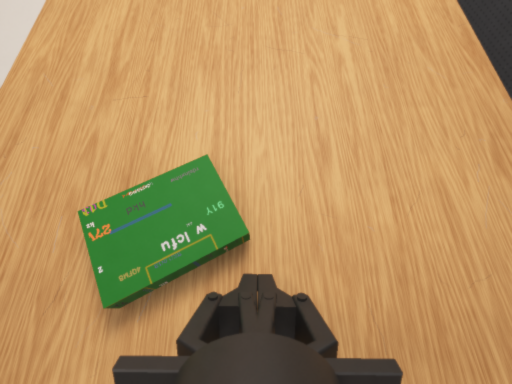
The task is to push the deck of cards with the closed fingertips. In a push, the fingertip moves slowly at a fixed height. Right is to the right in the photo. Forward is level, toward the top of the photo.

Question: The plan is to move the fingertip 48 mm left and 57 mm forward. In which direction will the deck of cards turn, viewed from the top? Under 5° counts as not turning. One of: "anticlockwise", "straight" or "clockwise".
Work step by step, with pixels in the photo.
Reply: The push goes from (257, 287) to (182, 193).
In the photo, it goes mostly up.
The center of mass is at (166, 225).
The push's line passes right of the center of mass.
Pushing up, right of the center of mass, turns it counterclockwise.
Answer: anticlockwise

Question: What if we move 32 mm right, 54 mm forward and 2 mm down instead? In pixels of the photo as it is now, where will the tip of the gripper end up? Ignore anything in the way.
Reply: (307, 197)
